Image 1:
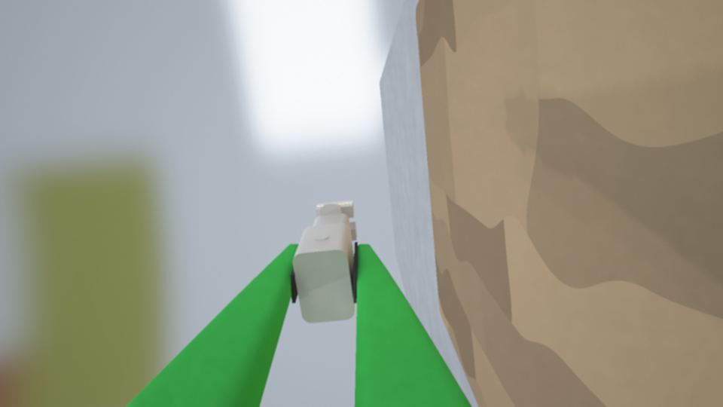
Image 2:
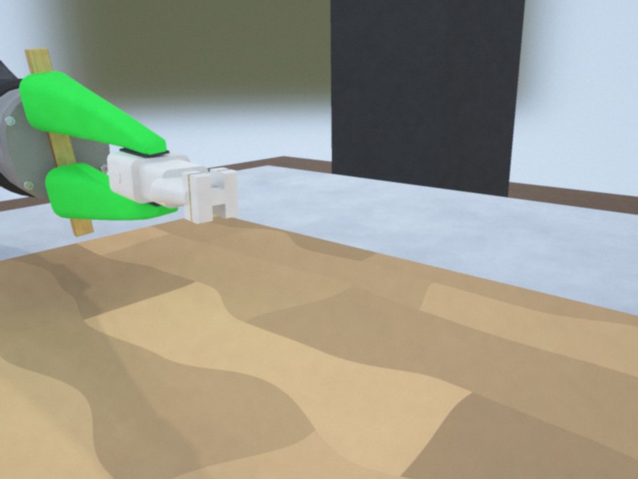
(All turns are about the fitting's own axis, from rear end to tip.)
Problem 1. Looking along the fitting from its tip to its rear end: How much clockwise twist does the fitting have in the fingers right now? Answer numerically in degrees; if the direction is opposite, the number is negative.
6.5
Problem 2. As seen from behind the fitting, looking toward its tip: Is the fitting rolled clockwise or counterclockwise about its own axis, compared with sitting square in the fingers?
Counterclockwise
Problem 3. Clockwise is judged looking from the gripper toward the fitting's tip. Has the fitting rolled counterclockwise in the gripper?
Yes
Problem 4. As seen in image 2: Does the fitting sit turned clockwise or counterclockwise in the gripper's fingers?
Clockwise
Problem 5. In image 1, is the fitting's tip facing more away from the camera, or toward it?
Away
